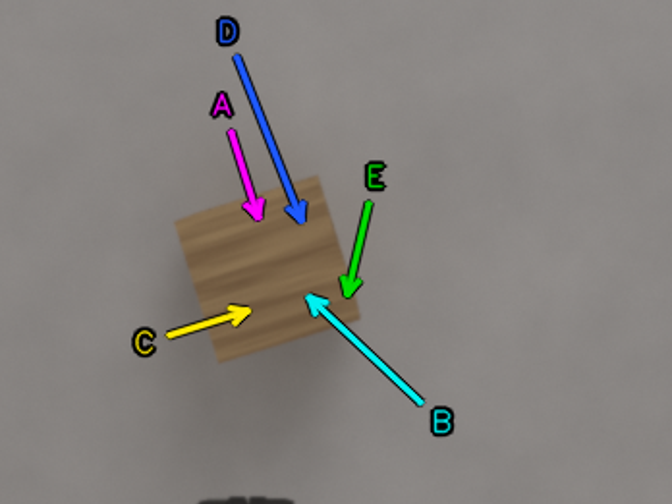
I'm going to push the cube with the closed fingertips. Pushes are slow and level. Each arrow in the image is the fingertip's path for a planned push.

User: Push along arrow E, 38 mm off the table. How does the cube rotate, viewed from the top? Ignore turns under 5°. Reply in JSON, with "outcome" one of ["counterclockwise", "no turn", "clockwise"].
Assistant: {"outcome": "clockwise"}
